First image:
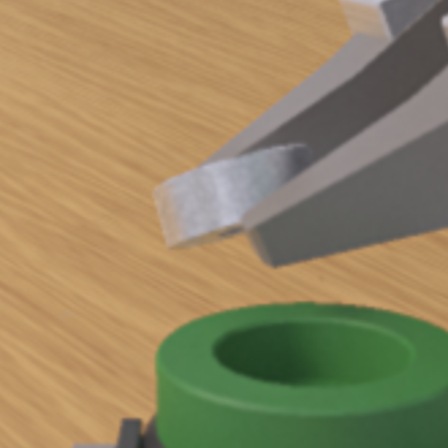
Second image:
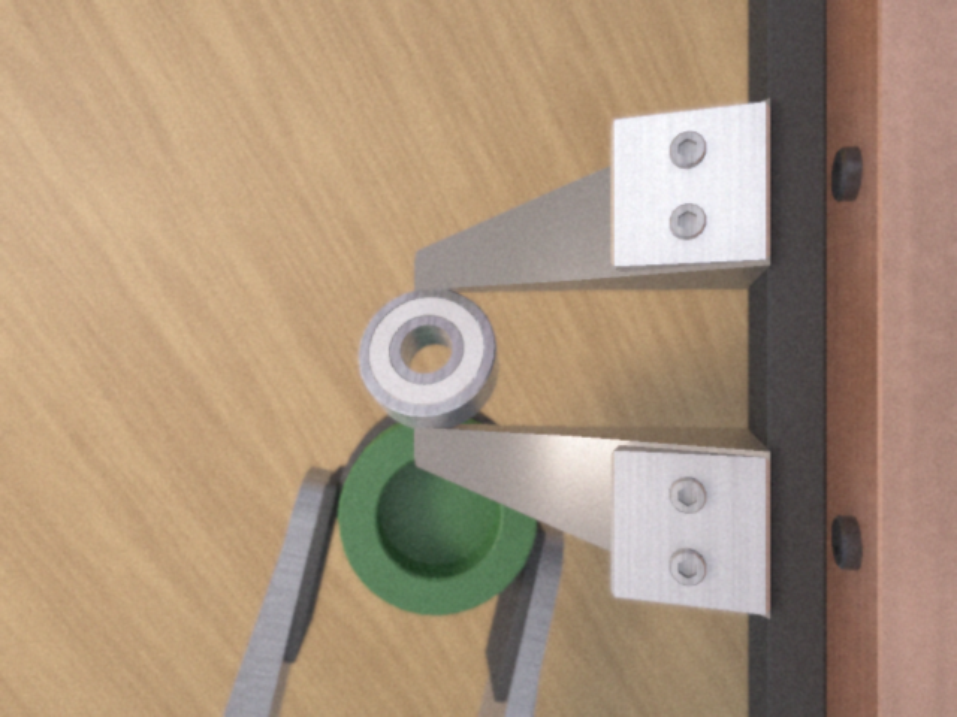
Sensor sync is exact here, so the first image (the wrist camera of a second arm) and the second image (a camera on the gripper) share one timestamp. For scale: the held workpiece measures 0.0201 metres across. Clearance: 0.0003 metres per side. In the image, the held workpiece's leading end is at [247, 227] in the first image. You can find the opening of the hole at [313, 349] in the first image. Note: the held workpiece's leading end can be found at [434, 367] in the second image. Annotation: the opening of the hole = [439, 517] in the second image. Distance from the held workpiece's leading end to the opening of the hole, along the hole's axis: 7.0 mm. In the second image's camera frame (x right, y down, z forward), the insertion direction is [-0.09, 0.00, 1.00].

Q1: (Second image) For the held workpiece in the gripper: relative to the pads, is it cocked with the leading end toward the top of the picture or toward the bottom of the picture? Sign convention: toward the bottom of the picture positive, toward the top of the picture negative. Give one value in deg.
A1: 22

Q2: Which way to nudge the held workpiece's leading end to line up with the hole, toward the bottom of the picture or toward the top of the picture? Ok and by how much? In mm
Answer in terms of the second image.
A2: 25.0 mm down

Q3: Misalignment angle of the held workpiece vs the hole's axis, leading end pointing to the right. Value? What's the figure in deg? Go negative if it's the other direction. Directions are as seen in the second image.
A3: 11

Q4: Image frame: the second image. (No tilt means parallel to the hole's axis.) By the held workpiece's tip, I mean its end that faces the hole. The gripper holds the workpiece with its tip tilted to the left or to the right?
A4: The tip is tilted to the right.

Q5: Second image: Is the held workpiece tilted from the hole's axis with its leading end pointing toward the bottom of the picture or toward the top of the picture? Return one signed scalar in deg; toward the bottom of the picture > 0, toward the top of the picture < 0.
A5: 22

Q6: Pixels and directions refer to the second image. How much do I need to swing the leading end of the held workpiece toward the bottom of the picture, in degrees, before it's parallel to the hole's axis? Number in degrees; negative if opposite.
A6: -22
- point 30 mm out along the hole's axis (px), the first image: [317, 62]
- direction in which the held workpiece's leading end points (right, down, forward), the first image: [0.27, 0.96, -0.04]
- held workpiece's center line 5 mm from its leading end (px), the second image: [429, 355]
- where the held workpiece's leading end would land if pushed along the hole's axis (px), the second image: [433, 366]
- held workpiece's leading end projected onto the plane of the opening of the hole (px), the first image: [247, 282]

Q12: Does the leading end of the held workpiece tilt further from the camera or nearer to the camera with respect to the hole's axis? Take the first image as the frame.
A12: nearer
